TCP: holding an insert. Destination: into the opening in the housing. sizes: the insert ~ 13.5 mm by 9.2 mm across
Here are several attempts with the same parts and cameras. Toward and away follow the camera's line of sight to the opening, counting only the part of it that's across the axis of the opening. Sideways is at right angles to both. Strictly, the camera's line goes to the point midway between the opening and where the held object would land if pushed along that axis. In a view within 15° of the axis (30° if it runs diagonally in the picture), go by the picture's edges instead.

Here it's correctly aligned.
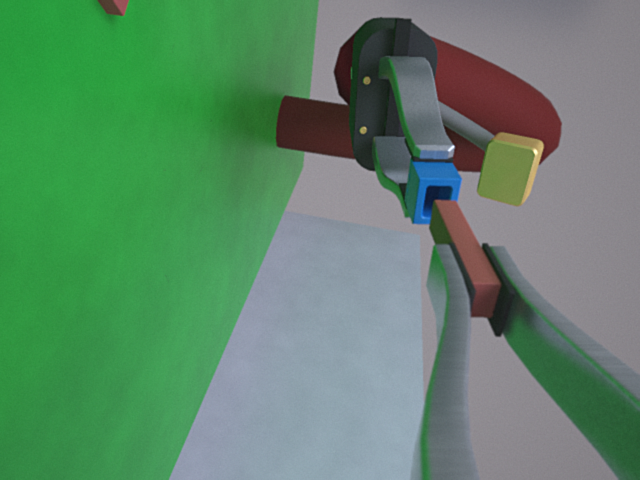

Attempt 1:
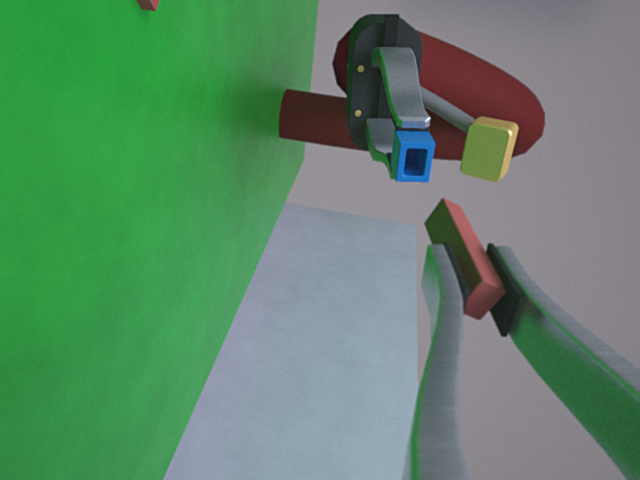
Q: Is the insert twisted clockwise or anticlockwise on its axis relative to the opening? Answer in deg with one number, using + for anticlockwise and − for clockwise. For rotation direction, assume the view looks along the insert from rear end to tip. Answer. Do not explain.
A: -25
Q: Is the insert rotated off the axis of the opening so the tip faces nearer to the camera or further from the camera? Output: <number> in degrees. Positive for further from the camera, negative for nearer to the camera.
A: 0
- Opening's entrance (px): x=415, y=162
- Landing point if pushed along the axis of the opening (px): x=416, y=157
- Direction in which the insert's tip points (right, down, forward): [0.01, -0.53, 0.85]

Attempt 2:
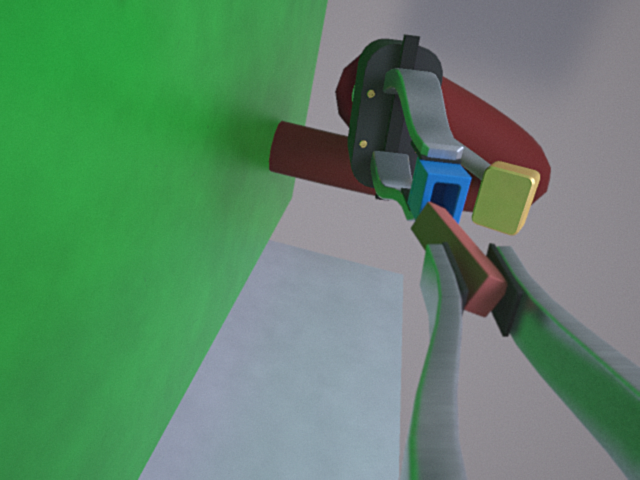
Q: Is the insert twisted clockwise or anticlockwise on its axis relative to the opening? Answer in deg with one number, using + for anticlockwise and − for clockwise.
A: -21
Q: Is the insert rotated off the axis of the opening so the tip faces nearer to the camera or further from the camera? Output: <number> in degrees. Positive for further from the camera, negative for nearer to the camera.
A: -6
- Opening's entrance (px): x=443, y=201
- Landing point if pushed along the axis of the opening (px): x=425, y=215
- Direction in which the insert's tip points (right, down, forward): [-0.13, -0.48, 0.87]

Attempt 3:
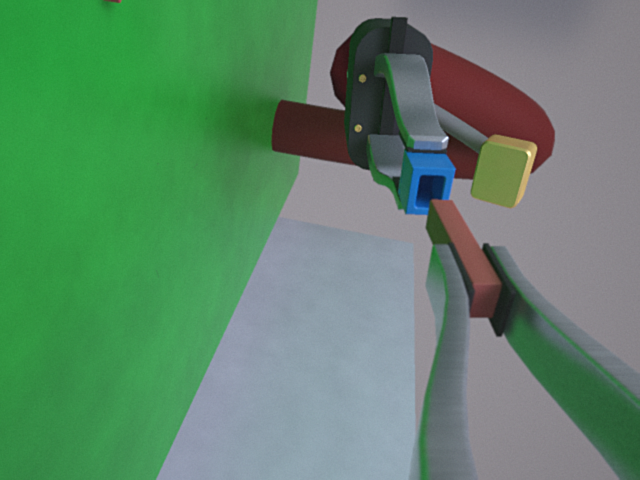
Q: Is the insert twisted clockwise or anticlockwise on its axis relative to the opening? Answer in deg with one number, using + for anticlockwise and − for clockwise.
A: 1
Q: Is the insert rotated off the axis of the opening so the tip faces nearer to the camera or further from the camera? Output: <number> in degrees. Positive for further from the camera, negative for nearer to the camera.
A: -3
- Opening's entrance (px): x=429, y=192
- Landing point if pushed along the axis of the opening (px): x=432, y=200
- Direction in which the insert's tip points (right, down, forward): [-0.03, -0.54, 0.84]

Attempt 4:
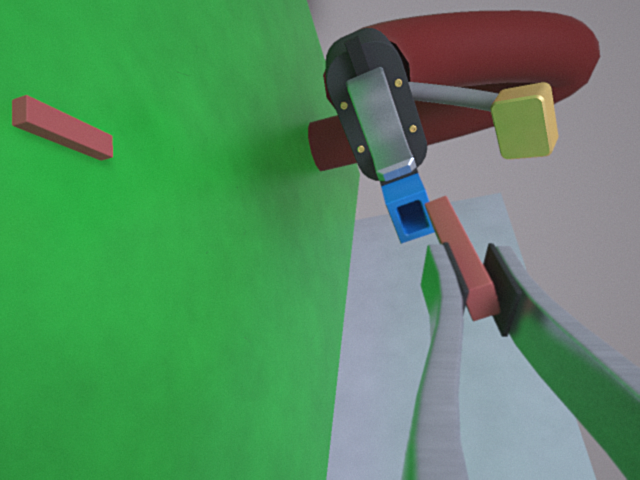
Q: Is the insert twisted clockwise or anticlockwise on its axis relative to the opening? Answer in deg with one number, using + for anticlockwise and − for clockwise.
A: 2
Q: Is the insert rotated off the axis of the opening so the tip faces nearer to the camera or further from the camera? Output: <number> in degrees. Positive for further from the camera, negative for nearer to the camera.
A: -2
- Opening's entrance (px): x=412, y=218
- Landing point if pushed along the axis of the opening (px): x=433, y=199
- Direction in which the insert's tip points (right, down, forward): [-0.02, -0.56, 0.83]

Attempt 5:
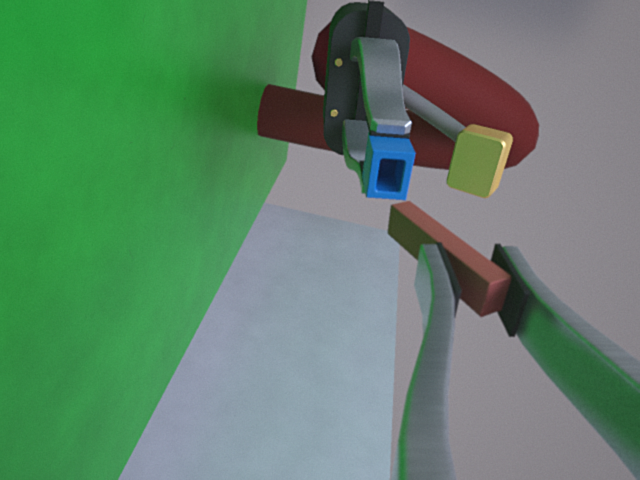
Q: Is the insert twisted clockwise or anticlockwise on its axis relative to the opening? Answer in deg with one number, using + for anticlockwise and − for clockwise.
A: 3
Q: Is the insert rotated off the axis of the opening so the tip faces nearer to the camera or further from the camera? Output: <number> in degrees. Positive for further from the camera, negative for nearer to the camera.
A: -10
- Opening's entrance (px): x=390, y=176
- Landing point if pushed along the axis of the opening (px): x=391, y=194
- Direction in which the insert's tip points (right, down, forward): [-0.43, -0.49, 0.76]

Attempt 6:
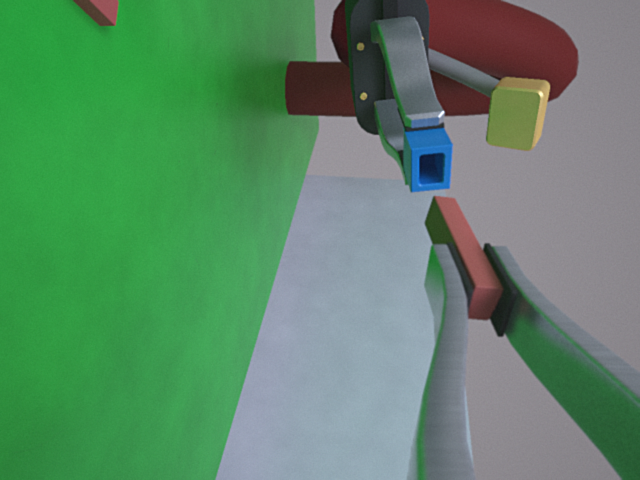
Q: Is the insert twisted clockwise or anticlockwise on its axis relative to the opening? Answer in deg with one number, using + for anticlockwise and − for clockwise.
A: -15
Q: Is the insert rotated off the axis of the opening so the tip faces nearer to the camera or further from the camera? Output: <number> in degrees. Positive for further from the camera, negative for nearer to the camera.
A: 1
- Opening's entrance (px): x=431, y=169
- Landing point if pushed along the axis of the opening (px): x=426, y=178
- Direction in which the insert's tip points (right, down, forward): [-0.03, -0.58, 0.82]

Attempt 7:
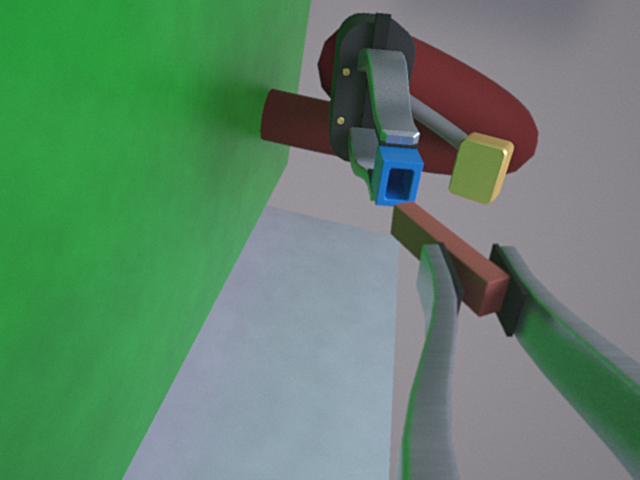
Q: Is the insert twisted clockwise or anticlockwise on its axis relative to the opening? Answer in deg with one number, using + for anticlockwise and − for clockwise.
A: 4
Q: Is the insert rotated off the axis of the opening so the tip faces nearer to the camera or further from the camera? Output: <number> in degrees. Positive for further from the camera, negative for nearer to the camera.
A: -9
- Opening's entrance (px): x=399, y=185
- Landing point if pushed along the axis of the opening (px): x=393, y=189
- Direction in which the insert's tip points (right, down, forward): [-0.39, -0.49, 0.78]
